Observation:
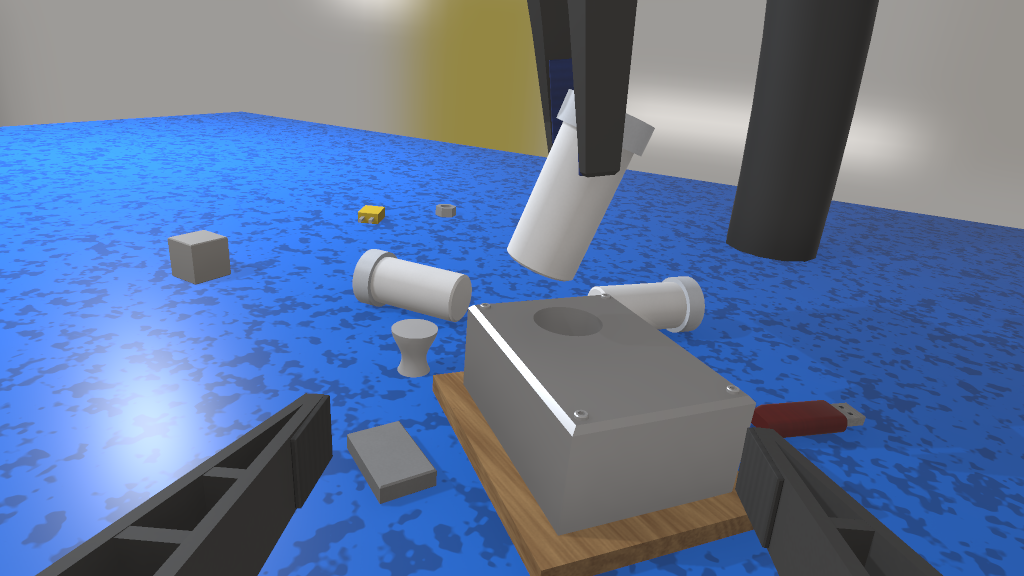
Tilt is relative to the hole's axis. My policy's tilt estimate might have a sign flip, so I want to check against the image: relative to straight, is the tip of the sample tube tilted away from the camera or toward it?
The tip is tilted toward the camera.
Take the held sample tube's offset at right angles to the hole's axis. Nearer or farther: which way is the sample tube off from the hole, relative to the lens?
Nearer
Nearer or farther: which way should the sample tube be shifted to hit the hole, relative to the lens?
Farther
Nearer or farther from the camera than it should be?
nearer
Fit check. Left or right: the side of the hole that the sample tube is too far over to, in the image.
Left
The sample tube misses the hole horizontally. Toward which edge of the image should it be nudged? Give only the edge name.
right
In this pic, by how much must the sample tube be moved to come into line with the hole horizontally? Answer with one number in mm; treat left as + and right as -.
-13.4 mm
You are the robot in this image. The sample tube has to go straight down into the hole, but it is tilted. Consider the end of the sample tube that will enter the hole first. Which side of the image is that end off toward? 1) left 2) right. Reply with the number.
1
